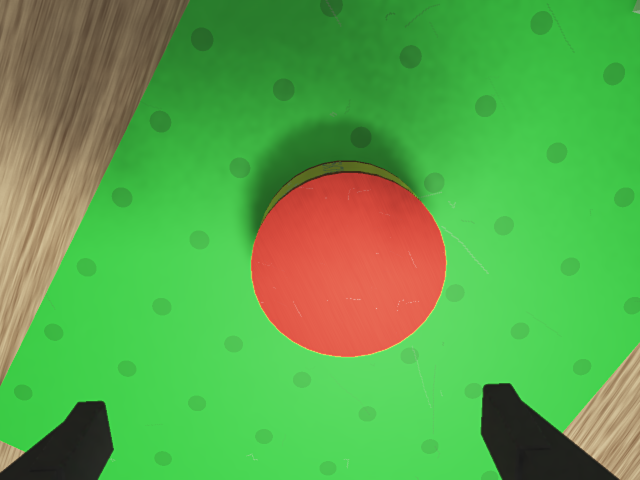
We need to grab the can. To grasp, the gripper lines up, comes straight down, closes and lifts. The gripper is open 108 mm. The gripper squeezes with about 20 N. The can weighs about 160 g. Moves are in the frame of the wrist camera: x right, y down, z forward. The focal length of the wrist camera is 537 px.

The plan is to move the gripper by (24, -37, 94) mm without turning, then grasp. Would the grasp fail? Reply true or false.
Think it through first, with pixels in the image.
Open fingertips: (240, 276) and (471, 265)
Their height above the table: 19 mm
Way in: clear.
The fingers overlap it by 16 mm from their tips.
Width at the pads: 84 mm
Once gripped, the pads press on it head-on.
Weight: about 160 g
Center of mass: (346, 256), 7 mm horizontally from the middle of where it's gripped
The pads can hold that.
Answer: false

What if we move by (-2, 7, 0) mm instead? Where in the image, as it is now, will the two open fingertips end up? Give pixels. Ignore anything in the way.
(103, 448) and (474, 432)

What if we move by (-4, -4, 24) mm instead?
(126, 390) and (449, 376)
